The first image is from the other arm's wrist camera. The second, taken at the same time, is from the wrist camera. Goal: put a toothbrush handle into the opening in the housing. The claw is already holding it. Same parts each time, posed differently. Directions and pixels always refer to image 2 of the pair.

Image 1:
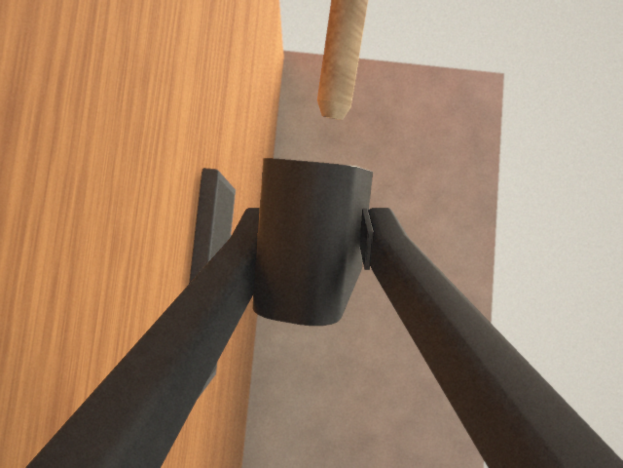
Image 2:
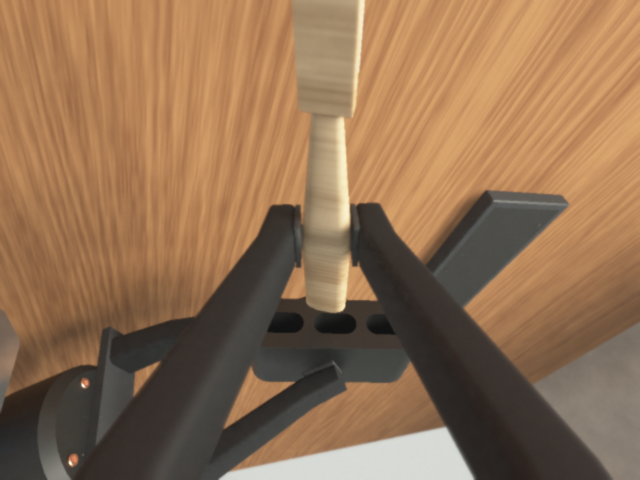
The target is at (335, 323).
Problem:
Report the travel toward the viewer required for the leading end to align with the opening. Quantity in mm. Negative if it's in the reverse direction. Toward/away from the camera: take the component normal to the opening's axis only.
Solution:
-1
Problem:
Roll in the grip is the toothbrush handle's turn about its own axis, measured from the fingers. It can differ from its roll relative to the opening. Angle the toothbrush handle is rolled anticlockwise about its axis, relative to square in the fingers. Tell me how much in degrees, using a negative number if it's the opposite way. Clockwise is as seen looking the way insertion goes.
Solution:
-14
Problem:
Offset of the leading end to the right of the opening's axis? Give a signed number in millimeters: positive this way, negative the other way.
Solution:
-5
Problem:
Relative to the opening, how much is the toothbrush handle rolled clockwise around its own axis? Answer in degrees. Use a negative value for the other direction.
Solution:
14
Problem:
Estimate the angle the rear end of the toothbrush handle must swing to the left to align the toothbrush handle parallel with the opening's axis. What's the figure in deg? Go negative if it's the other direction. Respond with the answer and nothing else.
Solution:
-4
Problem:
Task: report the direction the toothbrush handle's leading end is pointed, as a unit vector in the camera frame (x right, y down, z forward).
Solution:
[0.01, 0.57, 0.82]

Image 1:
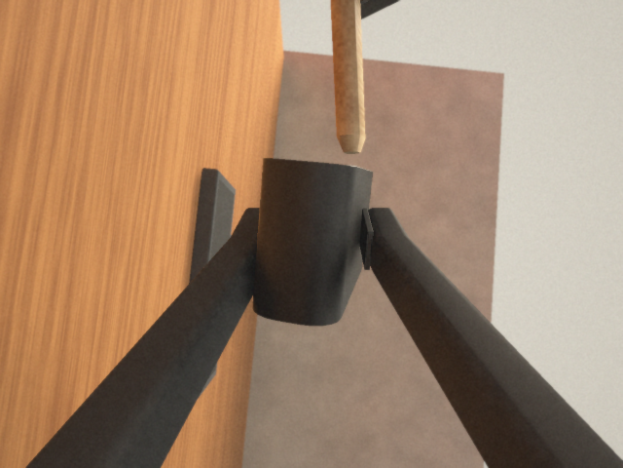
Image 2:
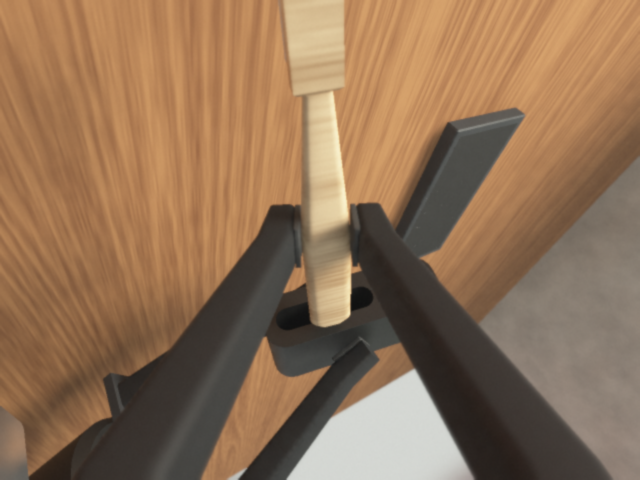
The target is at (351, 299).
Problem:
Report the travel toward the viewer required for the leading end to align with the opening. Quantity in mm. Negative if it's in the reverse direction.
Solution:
-12
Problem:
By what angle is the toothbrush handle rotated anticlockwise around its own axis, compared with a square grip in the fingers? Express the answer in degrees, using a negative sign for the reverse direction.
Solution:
14
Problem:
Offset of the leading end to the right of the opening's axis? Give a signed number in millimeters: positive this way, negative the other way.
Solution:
-7
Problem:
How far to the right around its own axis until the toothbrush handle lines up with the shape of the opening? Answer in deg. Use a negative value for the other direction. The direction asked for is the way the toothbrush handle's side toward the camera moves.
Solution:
3
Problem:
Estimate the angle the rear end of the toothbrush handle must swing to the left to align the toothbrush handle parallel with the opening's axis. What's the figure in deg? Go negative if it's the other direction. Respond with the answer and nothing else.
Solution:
-3
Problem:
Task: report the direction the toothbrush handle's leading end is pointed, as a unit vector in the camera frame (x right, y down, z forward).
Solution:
[0.05, 0.68, 0.73]

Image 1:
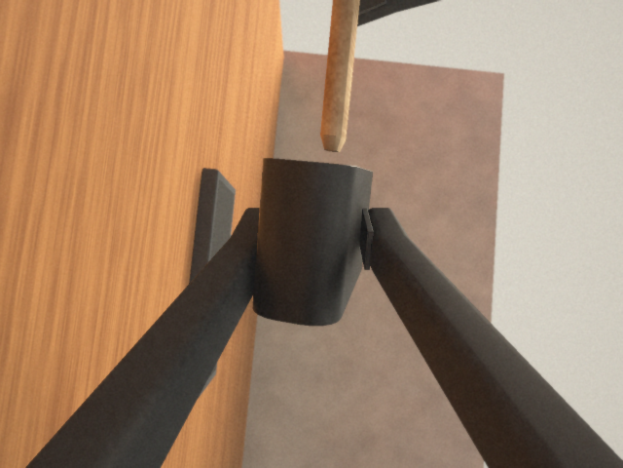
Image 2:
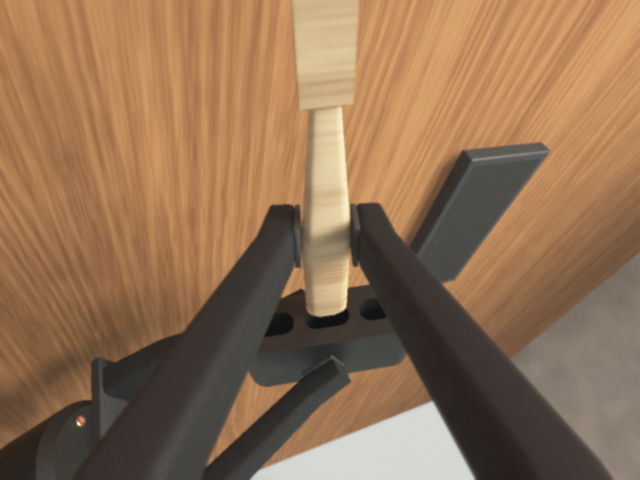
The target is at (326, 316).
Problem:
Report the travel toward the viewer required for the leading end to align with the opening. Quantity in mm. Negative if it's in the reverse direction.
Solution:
0
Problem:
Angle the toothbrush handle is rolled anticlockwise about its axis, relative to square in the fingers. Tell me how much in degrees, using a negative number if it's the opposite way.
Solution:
8
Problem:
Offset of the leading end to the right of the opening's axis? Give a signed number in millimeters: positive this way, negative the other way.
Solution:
0
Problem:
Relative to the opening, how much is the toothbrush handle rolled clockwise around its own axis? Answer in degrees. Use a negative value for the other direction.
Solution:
0
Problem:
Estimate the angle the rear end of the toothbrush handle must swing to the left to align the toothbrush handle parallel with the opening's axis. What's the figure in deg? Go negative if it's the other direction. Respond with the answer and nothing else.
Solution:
0
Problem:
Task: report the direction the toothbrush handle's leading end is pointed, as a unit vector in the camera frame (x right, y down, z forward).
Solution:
[0.02, 0.61, 0.79]

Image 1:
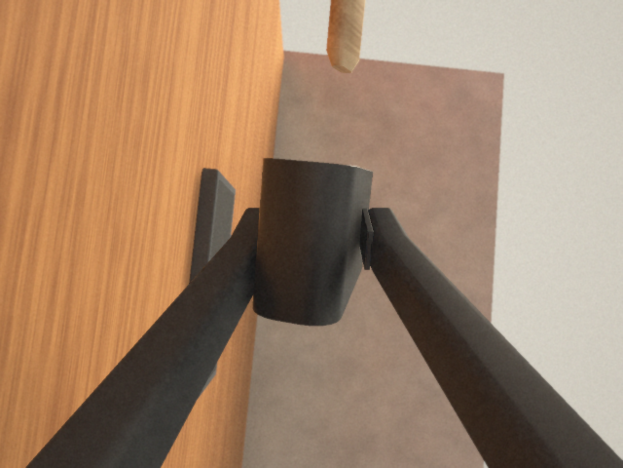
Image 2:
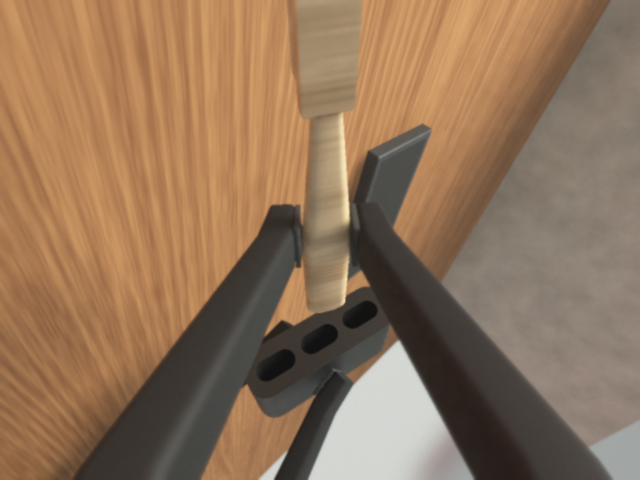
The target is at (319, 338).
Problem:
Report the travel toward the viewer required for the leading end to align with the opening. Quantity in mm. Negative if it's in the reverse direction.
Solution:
2
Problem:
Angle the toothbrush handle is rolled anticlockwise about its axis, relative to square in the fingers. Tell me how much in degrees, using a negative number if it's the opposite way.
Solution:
14
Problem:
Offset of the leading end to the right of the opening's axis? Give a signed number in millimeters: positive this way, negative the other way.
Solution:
3
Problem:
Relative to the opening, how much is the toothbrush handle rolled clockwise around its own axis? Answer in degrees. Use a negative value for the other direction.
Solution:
17
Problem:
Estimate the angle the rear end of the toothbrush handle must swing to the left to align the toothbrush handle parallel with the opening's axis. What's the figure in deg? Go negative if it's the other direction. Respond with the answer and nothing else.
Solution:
0
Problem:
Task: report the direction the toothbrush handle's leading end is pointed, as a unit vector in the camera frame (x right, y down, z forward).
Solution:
[0.01, 0.57, 0.82]

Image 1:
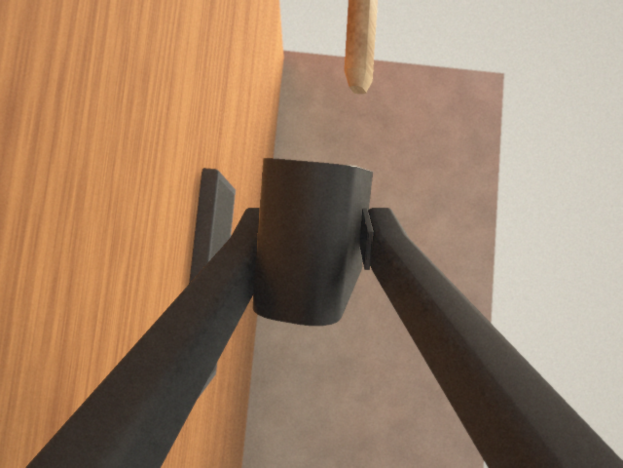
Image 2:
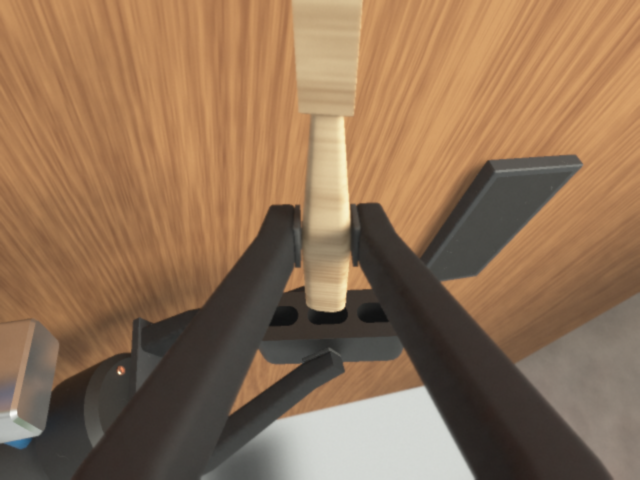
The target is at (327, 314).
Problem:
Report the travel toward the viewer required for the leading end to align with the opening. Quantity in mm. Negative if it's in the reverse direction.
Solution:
-6
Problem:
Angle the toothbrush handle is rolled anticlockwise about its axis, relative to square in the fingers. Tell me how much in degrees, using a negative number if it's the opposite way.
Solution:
-7
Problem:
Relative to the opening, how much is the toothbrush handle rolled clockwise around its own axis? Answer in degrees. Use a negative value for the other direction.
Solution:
7
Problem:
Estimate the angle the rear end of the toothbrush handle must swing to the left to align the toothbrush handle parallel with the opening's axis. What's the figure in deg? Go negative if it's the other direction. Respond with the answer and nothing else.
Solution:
3
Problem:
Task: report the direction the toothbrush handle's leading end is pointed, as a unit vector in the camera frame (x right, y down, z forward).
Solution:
[0.01, 0.57, 0.82]

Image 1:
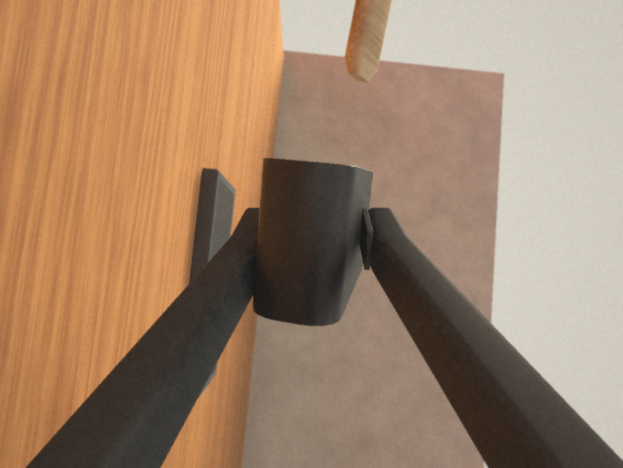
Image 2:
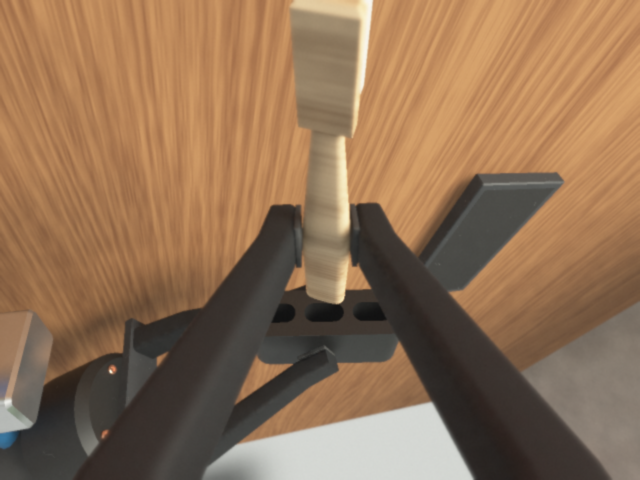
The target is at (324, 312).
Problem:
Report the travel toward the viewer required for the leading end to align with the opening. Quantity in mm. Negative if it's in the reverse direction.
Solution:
-6
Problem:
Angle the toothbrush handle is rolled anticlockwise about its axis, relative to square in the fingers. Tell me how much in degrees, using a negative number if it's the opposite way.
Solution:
-17
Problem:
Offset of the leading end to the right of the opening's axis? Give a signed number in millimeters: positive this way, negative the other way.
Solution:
0
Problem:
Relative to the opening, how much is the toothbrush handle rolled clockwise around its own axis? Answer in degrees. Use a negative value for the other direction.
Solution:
17
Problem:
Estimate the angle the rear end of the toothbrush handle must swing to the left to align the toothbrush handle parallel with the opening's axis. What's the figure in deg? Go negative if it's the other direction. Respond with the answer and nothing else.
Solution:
0
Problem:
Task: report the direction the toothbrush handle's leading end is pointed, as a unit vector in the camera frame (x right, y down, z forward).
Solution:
[0.01, 0.49, 0.87]
